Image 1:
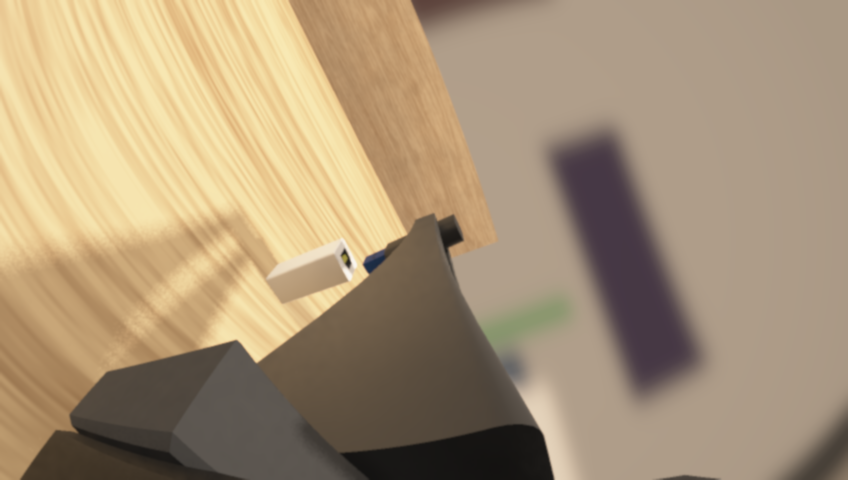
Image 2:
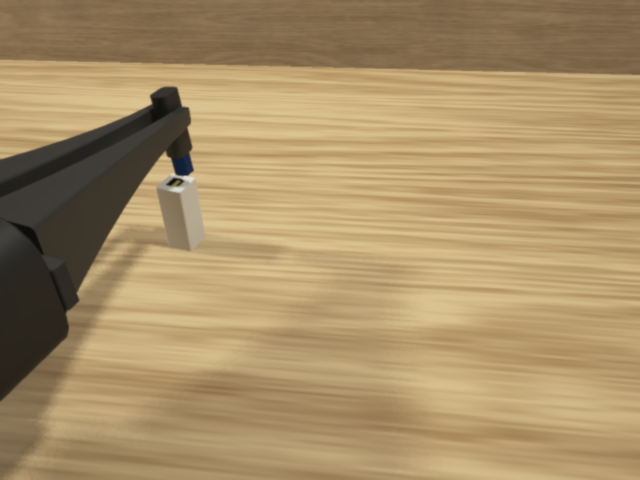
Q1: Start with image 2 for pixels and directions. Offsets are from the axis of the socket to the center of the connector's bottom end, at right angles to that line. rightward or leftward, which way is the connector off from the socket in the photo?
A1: rightward
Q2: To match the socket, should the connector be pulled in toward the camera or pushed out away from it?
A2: Pushed out
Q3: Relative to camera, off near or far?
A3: Near
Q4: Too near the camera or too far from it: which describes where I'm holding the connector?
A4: Too near the camera.
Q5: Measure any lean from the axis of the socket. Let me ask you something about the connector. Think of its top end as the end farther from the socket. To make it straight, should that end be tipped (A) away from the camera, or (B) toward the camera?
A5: B
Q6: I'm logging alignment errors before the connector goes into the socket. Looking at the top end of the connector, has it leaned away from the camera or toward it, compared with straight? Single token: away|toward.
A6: away
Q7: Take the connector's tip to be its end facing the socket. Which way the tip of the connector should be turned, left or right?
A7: It should be turned to the left.
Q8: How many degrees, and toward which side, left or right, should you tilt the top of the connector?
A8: 4 degrees, right
